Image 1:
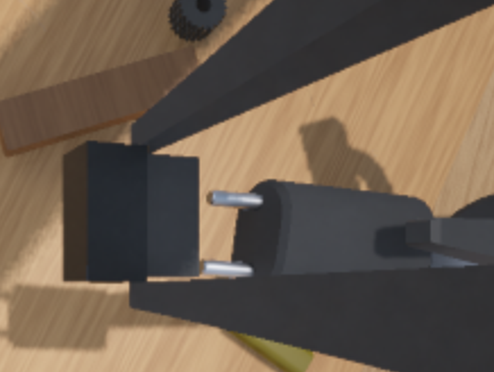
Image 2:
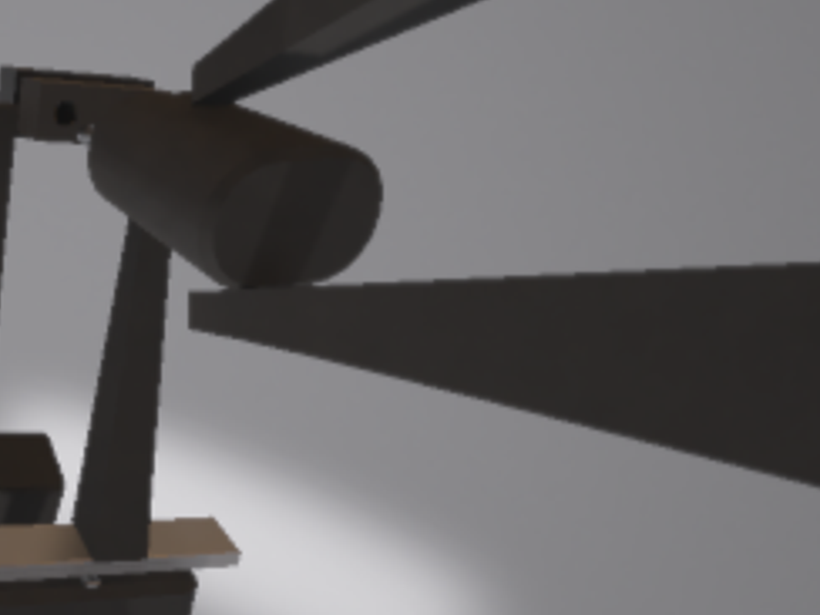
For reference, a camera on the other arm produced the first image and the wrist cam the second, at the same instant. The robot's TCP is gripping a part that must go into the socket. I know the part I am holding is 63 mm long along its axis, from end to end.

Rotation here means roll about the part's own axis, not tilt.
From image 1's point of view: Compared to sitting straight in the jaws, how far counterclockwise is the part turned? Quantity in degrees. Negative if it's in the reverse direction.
-8
